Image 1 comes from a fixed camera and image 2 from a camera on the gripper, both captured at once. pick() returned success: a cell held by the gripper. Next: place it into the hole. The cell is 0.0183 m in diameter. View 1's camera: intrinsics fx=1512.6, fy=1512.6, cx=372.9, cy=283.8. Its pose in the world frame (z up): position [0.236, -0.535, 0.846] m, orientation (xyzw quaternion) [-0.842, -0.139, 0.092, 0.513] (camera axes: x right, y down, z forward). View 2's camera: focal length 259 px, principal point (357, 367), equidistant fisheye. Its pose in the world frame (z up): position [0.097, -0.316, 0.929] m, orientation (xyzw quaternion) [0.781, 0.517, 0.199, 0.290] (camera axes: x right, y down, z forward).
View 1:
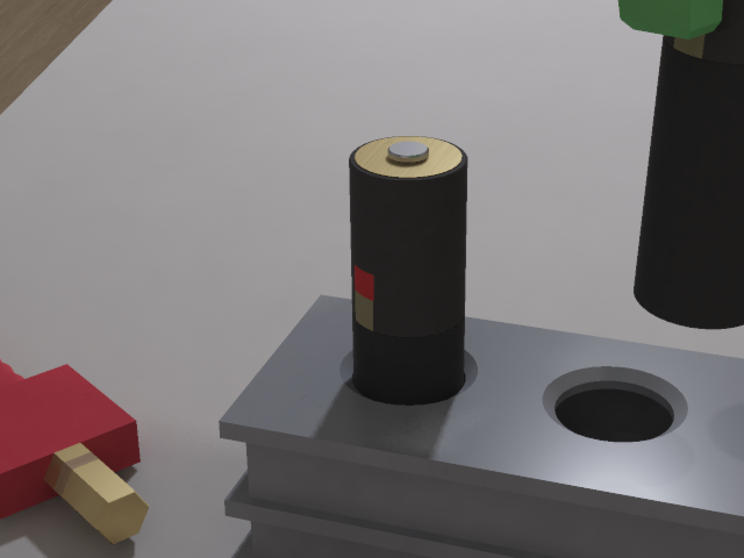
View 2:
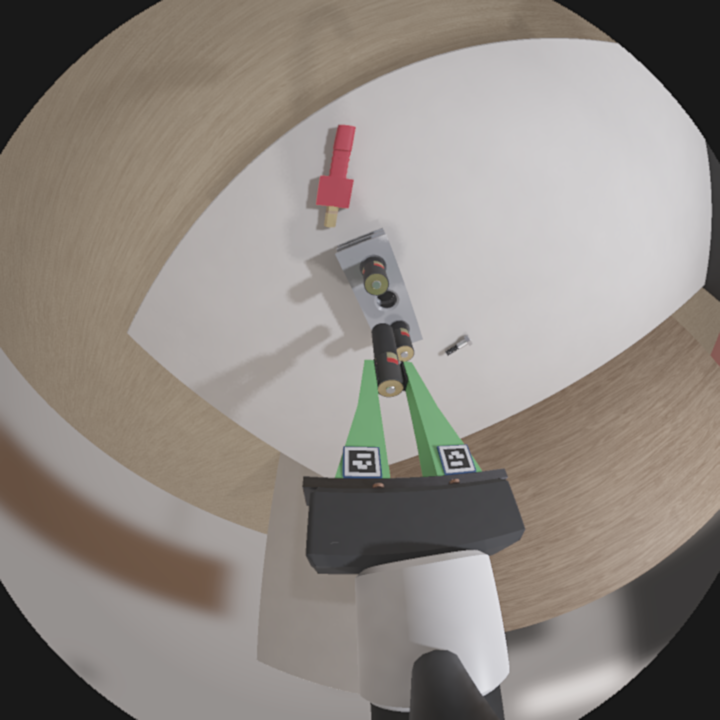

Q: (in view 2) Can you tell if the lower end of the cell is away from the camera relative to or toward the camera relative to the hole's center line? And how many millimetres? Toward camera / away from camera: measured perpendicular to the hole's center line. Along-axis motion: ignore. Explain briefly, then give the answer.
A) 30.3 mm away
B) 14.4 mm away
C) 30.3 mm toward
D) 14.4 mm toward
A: View 2: tip at (381, 331), hole at (386, 300)
View 1: tip at (698, 299), hole at (614, 402)
Let g be the gap along the axis, d the offset away from view 2's camera, and s the offset to the right in view 2
s ≈ -9.4 mm
In view 2 it looks 24.6 mm out along the axis: 0.46 g + 0.89 d + 0.04 s = 24.6
In view 1 it looks 15.5 mm out along the axis: 0.85 g - 0.17 d + 0.49 s = 15.5
Solving: g = 26.5 mm, d = 14.4 mm
So: B
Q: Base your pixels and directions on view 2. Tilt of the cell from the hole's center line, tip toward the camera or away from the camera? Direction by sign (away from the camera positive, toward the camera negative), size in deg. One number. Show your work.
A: Tip at (381, 331)
50 mm back along its center line: (388, 373)
If it were straight, that would be at (387, 371)
The difference has a component of 2.0 px away from the camera
At about 1.05 px/mm, that's 2.0 / 1.05 = 1.9 mm
Its tail end leans asin(1.9 / 50) = 2° that way, so its tip points toward the camera
So: -2
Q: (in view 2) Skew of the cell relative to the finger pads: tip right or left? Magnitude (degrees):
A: 0°
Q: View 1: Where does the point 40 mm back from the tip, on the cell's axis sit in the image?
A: (736, 27)
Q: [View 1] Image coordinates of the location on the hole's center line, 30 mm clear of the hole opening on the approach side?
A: (626, 231)
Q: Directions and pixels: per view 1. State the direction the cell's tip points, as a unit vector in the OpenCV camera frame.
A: [-0.02, 0.88, 0.48]
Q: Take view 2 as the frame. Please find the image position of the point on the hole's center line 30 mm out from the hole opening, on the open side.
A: (390, 317)
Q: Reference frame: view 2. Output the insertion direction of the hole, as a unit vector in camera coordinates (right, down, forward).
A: [-0.01, -0.66, 0.75]
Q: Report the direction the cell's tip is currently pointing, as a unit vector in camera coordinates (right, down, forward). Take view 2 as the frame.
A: [-0.02, -0.69, 0.73]
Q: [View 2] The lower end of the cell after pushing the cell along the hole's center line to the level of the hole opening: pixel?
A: (379, 315)
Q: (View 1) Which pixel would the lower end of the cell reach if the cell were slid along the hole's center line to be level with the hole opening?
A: (683, 455)
